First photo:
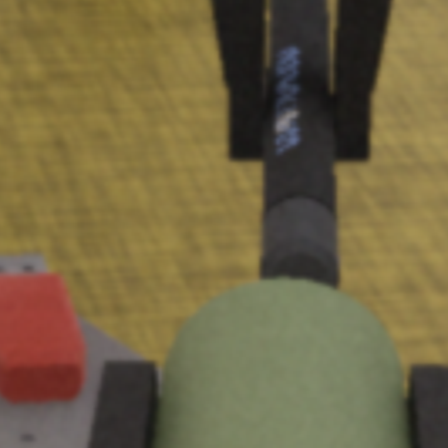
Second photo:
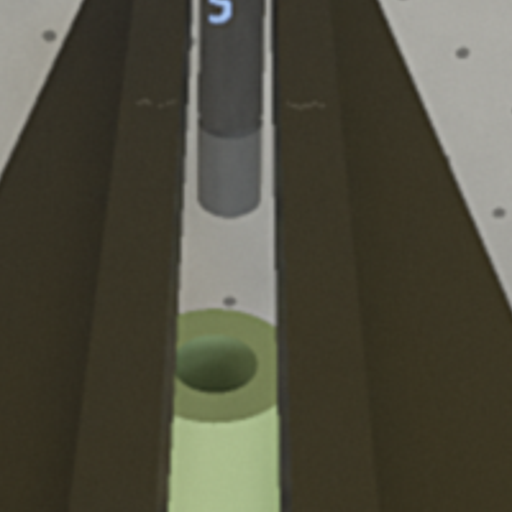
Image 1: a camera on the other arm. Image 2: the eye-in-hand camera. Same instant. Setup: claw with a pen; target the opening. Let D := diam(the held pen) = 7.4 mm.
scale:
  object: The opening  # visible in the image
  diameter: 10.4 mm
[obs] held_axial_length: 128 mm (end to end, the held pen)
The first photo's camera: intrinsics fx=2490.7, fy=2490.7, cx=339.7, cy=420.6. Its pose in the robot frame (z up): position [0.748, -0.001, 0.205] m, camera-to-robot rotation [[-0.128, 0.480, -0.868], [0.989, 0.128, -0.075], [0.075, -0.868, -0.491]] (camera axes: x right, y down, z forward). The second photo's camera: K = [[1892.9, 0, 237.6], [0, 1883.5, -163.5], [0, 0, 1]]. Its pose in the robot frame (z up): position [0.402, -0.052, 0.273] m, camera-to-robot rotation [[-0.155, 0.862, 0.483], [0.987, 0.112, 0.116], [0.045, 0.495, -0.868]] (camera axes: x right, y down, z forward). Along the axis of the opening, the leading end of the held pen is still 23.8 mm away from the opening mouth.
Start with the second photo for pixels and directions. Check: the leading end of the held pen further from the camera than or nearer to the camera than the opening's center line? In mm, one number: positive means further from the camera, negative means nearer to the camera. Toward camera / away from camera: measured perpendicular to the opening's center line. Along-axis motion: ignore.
0
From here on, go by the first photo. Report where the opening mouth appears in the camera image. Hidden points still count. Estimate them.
(282, 391)
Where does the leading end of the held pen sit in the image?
(299, 280)
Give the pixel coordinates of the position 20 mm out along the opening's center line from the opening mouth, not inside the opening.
(284, 296)
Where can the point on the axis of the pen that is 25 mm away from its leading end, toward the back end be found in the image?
(299, 186)
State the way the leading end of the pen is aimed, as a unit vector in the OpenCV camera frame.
[0.02, 0.43, -0.90]
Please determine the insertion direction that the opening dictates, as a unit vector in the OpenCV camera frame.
[0.01, 0.44, -0.90]
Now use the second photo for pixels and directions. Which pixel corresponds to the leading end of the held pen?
(229, 204)
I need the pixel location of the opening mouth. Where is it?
(215, 363)
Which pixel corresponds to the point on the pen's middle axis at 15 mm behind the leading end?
(230, 96)
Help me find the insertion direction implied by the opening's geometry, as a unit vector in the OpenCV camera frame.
[-0.01, 0.90, 0.44]
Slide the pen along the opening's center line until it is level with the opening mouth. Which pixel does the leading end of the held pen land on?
(226, 363)
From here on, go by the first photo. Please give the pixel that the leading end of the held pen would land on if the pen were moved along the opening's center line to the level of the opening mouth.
(299, 391)
